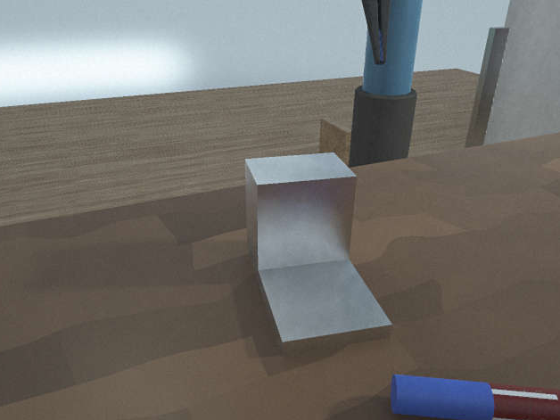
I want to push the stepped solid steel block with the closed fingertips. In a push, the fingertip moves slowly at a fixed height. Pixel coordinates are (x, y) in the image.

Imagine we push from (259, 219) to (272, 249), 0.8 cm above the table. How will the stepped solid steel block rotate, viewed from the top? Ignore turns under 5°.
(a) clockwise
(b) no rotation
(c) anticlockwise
c
